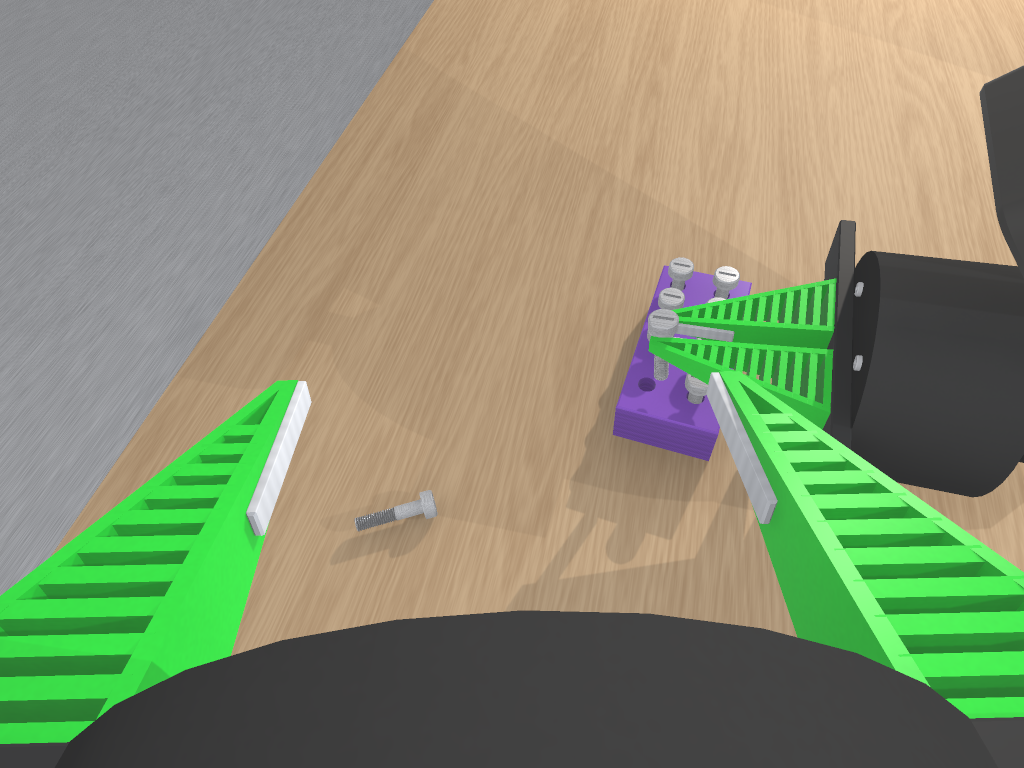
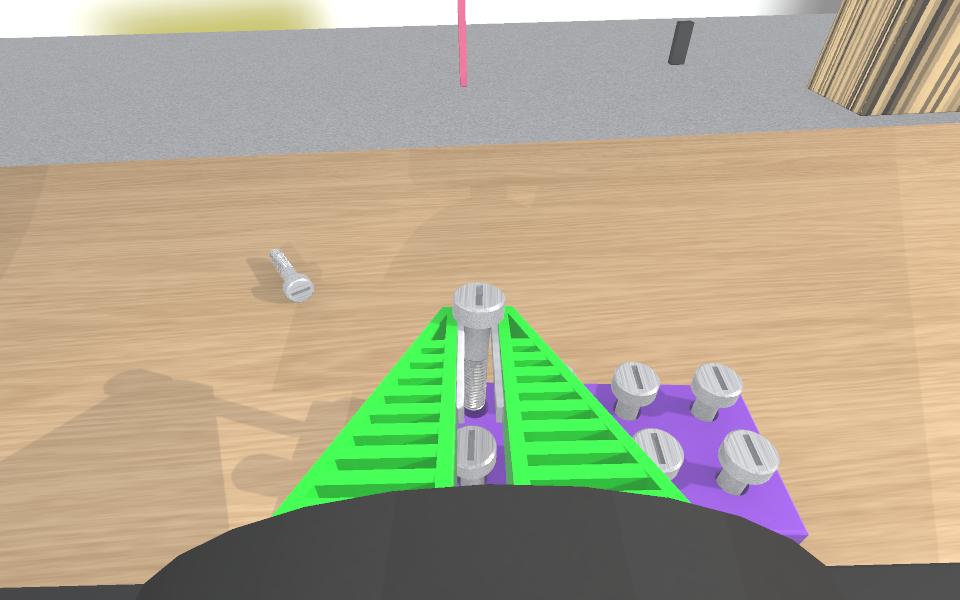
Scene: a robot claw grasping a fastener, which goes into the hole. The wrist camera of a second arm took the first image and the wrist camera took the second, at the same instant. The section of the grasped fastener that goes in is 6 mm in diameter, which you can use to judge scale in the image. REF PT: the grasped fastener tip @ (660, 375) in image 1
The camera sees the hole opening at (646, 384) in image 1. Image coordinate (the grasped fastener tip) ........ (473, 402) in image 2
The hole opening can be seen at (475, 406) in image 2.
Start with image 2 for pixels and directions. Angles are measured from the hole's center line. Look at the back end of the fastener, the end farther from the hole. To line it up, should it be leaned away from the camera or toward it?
Toward it
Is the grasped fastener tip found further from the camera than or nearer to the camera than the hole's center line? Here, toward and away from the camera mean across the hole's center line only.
nearer
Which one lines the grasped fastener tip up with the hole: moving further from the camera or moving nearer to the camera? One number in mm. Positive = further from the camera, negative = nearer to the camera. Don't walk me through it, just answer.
+5.0
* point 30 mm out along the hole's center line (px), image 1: (654, 339)
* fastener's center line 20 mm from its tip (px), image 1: (662, 341)
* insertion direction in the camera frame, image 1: [0.07, 0.59, 0.80]
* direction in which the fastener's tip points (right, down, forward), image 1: [0.14, 0.65, 0.74]
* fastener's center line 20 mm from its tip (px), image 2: (476, 341)
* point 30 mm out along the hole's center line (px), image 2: (473, 327)
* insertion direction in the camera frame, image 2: [0.01, 0.75, 0.66]
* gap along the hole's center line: 8.5 mm
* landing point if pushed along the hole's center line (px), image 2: (474, 422)
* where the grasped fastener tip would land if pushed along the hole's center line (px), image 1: (658, 387)
